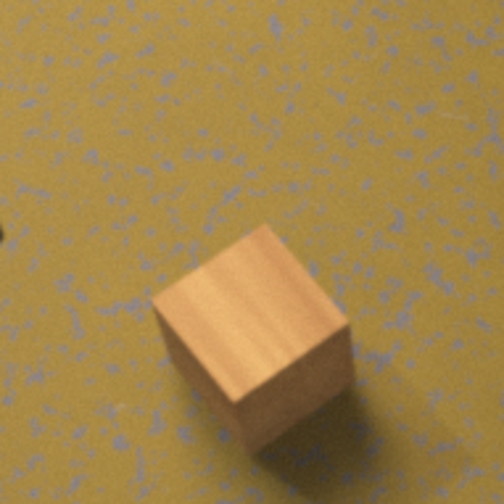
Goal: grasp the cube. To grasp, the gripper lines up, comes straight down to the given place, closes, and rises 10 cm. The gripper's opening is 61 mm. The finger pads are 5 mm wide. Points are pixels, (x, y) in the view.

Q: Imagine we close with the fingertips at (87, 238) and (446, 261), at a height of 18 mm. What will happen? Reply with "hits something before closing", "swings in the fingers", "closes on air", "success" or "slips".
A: slips
